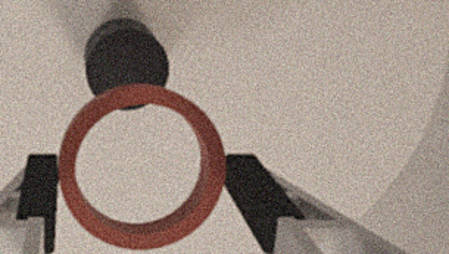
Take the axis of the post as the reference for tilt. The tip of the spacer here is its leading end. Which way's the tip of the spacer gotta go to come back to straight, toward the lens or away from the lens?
Toward

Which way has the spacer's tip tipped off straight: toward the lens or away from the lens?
Away from the lens, by 8.6°.

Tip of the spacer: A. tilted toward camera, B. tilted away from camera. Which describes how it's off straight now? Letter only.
B

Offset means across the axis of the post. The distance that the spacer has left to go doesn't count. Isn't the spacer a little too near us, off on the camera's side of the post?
No

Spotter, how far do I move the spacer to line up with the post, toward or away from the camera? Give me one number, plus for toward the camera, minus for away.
+15.5 mm

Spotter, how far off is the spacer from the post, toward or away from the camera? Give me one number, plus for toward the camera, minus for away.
-15.5 mm

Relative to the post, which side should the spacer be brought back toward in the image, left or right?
Right

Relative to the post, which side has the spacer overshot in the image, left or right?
Left

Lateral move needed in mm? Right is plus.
5.1 mm

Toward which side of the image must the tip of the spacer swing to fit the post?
Right

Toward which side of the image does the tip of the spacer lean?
Left

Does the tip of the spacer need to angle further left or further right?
Further right
